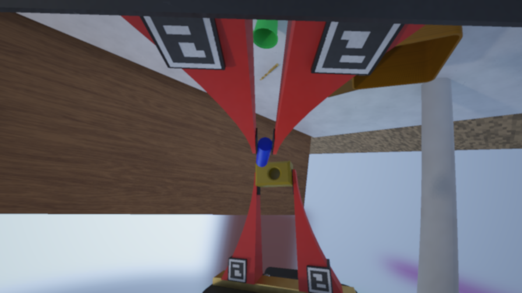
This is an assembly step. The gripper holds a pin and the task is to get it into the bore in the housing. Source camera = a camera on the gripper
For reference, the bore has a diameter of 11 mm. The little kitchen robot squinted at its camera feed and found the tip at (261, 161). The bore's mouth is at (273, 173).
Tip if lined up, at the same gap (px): (269, 170)
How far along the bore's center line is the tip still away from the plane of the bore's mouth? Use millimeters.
Unclear at this size: about 1 to 18 mm. A closer look would help.
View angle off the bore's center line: 17.5°
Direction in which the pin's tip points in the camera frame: [-0.05, 0.38, 0.92]
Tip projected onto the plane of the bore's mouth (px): (266, 164)
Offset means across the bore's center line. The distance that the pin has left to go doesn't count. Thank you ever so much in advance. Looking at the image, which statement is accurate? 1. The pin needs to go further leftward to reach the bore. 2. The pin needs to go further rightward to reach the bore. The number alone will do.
2
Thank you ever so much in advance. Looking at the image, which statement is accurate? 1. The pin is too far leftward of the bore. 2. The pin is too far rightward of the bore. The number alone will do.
1
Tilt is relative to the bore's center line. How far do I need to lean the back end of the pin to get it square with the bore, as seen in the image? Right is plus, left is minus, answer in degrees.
-21.9°
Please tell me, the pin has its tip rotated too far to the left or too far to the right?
Too far to the left.
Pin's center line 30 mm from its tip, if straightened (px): (248, 152)
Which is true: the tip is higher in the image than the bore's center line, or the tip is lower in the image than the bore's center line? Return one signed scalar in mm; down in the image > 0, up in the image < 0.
-8.4
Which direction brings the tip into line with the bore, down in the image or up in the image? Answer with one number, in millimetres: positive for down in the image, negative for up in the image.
8.4
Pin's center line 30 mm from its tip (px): (264, 148)
